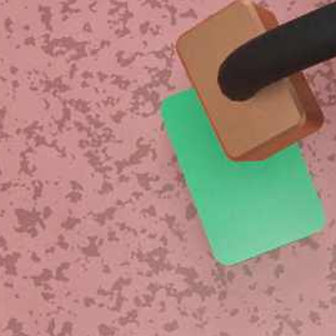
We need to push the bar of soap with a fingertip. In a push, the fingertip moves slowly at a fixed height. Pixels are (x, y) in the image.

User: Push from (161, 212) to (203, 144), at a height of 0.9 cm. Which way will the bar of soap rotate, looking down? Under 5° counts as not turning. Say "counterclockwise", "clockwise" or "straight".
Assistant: clockwise
